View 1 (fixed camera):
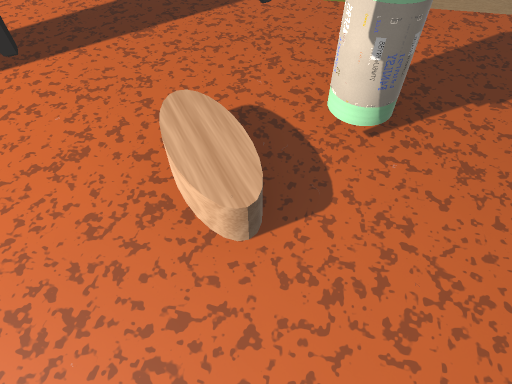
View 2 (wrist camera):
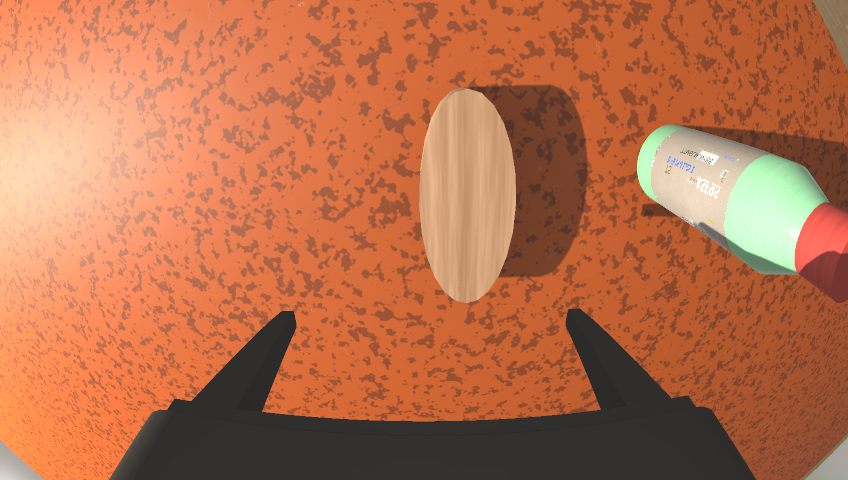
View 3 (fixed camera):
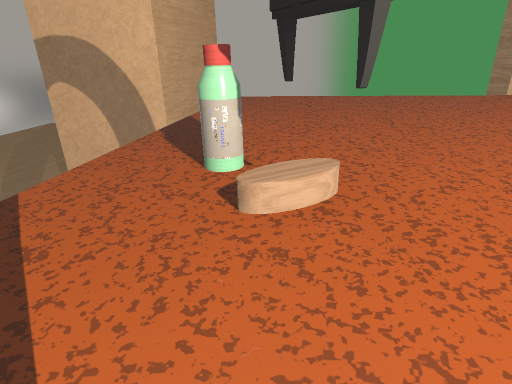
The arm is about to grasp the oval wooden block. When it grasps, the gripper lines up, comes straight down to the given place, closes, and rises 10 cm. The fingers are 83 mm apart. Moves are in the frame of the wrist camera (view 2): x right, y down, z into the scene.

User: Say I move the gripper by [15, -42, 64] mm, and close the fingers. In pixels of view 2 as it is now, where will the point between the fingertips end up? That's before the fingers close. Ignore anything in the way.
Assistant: [460, 200]

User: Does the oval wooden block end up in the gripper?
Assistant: Yes

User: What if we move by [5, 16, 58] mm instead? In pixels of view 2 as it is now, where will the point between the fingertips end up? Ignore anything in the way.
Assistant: [438, 329]

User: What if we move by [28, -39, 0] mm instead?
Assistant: [524, 187]

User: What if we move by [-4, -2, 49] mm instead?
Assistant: [419, 292]

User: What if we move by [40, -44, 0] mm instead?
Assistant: [562, 174]

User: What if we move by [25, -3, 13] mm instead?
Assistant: [505, 303]

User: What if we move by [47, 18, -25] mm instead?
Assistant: [610, 398]

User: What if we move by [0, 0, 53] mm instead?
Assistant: [428, 295]

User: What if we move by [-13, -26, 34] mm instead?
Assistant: [394, 232]
